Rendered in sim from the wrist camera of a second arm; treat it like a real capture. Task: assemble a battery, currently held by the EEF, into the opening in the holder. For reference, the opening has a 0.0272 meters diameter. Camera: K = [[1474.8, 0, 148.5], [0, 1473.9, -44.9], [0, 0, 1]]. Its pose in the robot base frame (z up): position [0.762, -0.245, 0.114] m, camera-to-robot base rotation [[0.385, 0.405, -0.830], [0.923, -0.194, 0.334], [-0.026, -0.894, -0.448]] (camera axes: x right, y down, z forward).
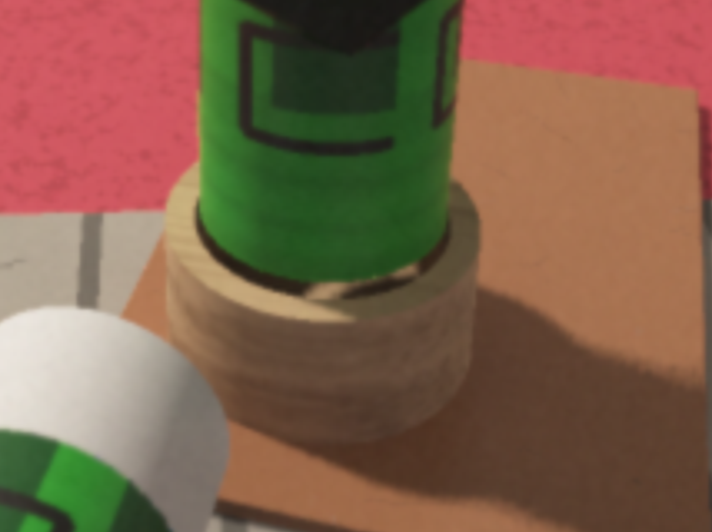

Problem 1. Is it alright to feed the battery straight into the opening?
Yes. It's lined up and straight, so slide it straight in.

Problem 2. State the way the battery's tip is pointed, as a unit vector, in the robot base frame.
[0.00, 0.00, -1.00]

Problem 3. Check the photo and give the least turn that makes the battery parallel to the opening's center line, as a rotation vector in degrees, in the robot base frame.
[0, 0, 0]
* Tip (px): (322, 206)
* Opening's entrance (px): (321, 216)
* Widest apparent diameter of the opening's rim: 257 px
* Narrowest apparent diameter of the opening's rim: 154 px
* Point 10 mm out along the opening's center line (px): (324, 137)
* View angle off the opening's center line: 53°
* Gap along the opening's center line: 1.4 mm
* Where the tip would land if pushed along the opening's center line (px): (321, 217)
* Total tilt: 0°
